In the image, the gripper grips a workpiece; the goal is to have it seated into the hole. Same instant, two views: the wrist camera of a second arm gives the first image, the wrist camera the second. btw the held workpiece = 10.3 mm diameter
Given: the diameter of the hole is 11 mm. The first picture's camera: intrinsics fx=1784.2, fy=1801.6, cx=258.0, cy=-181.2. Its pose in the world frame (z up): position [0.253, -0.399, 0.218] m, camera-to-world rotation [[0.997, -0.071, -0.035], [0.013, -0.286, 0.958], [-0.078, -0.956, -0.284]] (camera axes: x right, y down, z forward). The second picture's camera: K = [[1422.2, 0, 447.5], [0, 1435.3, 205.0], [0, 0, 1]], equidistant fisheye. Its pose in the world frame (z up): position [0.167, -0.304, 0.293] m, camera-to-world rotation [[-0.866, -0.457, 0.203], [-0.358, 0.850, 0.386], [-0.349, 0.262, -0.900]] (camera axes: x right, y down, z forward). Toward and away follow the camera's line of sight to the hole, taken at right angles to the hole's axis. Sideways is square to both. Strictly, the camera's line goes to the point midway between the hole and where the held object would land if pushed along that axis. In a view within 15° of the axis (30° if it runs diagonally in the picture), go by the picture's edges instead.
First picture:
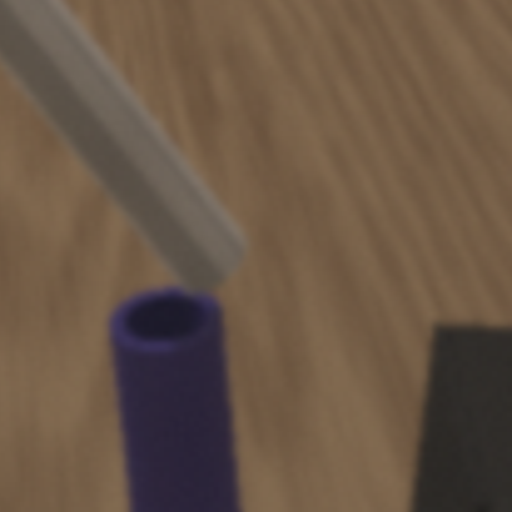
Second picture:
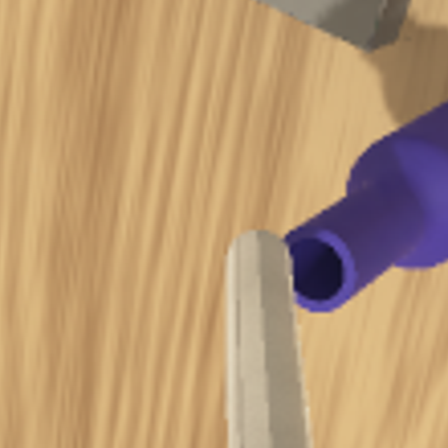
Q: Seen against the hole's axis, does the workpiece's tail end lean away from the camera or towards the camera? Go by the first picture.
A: Towards

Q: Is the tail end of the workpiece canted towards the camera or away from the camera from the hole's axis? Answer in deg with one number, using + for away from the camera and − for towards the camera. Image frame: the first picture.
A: -7

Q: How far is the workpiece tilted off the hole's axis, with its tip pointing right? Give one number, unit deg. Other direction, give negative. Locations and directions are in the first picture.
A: 28

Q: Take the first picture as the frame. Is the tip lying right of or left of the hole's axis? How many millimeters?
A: 6.8 mm right

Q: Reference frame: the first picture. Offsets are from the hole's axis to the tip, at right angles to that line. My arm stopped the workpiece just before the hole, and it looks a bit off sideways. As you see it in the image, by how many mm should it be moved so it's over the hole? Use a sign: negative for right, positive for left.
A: +6.8 mm

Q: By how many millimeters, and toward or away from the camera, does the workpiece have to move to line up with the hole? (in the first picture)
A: 1.7 mm away from the camera.
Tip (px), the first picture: [213, 261]
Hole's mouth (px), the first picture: [165, 318]
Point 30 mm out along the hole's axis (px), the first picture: [143, 105]
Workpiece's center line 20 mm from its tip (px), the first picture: [126, 152]
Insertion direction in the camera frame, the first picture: [0.08, 0.96, 0.28]
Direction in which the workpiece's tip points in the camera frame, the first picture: [0.53, 0.76, 0.38]
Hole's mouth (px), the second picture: [314, 269]
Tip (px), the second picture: [258, 259]
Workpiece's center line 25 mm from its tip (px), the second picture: [261, 318]
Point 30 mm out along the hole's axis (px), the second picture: [227, 331]
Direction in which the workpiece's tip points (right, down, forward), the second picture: [-0.15, -0.31, 0.94]
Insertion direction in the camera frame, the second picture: [0.35, -0.26, 0.90]
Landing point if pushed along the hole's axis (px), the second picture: [281, 244]
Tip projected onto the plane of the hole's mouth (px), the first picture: [218, 319]

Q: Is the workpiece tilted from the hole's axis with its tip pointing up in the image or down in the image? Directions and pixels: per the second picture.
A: Up

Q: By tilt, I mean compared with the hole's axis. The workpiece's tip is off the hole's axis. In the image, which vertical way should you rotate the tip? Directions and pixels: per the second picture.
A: Down
